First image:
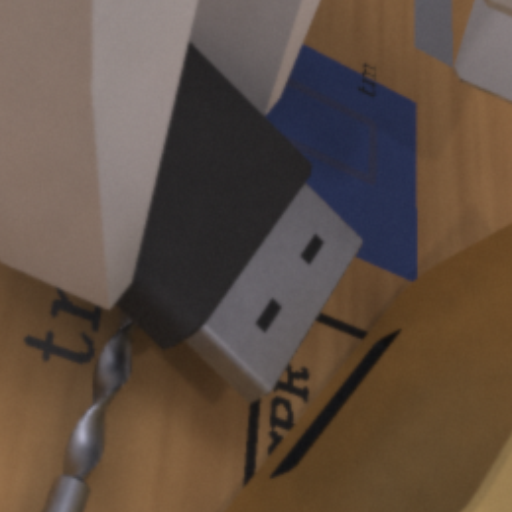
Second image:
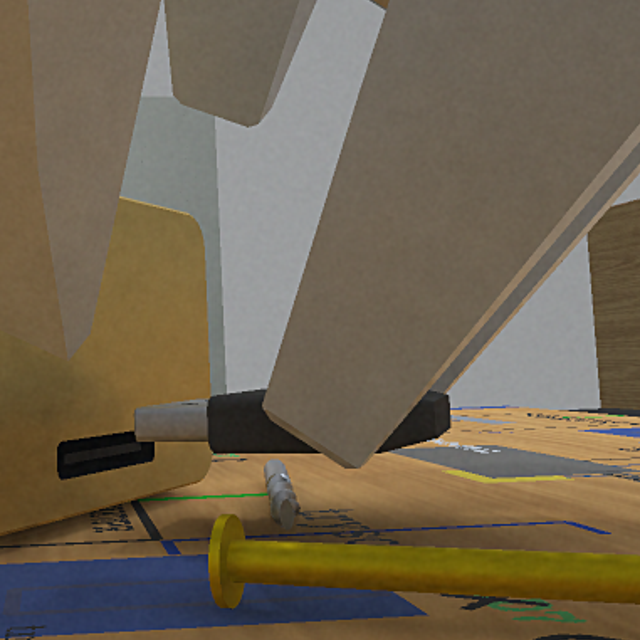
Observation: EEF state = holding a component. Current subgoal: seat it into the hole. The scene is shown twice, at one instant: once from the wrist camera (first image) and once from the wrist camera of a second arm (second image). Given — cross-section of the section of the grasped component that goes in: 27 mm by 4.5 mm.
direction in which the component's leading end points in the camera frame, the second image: [-0.93, 0.07, 0.37]
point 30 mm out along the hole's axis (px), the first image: (173, 203)
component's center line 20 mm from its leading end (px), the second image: (309, 416)
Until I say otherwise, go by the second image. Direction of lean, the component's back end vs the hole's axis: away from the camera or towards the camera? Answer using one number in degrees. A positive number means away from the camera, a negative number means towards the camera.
7
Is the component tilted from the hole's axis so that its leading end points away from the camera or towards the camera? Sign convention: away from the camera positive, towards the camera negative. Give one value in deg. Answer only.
-7
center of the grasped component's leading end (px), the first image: (309, 318)
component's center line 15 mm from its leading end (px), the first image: (216, 226)
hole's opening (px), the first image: (338, 399)
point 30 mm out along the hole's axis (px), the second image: (305, 455)
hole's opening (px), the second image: (109, 452)
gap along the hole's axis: 10 mm
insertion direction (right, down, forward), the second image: [-0.87, 0.08, 0.49]
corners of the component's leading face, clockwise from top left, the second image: (132, 407), (198, 398), (199, 428), (134, 442)
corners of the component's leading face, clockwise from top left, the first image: (342, 254), (366, 239), (271, 394), (247, 406)
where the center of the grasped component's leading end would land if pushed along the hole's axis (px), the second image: (107, 419)
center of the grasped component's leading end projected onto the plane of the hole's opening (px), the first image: (366, 386)
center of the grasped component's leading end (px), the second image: (169, 418)
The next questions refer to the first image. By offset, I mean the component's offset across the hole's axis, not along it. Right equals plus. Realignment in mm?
-3 mm
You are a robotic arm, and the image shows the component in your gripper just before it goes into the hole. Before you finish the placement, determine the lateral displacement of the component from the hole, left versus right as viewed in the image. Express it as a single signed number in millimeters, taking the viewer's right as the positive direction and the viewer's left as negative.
+3 mm
